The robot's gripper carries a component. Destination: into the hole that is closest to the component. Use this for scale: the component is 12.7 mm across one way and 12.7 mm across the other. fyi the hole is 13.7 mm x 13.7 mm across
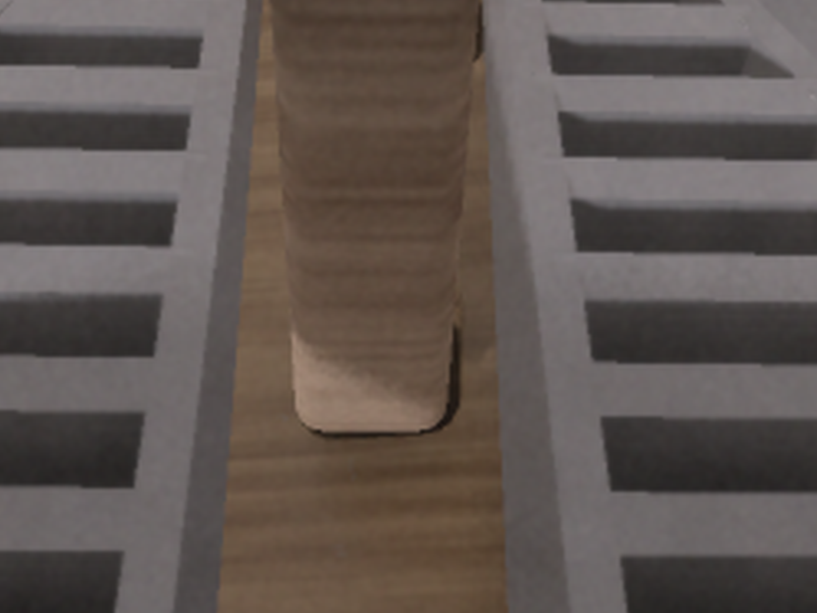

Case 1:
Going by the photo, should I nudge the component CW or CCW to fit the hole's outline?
Nudge it 3° CW.

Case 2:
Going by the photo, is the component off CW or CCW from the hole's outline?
It's off 3° CCW.

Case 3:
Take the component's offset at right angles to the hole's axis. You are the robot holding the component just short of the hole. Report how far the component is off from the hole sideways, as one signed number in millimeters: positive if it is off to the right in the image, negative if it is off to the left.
-0.9 mm

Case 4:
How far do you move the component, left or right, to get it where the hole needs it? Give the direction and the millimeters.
0.9 mm right

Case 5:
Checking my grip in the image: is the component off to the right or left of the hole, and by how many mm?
Left, 0.9 mm

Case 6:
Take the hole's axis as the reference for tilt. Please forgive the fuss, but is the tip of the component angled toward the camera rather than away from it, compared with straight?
No

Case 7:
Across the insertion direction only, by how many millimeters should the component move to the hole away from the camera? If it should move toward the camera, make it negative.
+2.6 mm

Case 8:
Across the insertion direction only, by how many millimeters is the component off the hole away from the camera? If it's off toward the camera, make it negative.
-2.6 mm

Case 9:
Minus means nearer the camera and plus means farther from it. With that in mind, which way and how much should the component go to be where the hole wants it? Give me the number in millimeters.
+2.6 mm

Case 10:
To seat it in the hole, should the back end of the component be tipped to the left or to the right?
left
